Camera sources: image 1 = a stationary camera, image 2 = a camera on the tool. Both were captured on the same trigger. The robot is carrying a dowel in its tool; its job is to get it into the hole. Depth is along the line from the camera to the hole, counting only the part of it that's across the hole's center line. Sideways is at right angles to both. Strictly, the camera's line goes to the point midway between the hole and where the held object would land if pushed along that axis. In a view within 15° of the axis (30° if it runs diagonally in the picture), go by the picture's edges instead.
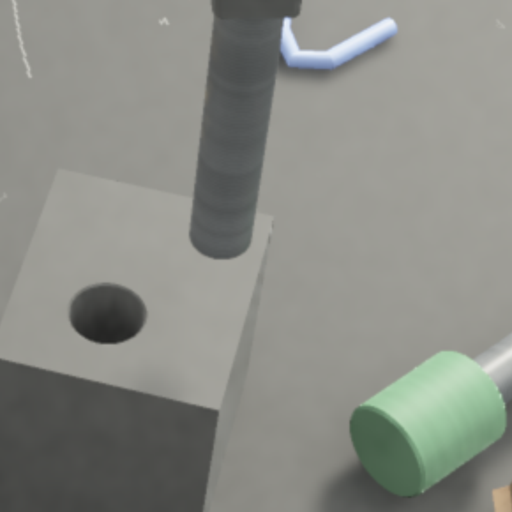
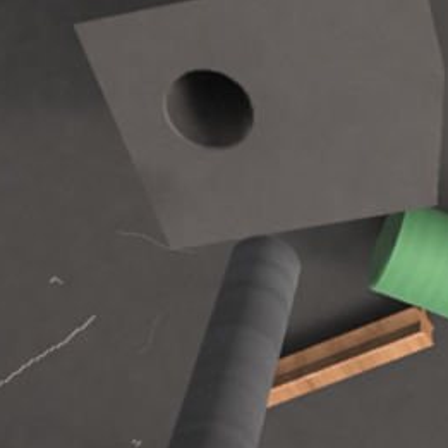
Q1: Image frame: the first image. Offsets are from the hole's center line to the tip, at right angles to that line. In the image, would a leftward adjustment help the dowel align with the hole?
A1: Yes
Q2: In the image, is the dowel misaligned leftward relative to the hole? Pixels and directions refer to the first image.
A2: No
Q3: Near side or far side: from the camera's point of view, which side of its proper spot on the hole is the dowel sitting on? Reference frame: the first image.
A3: Far side
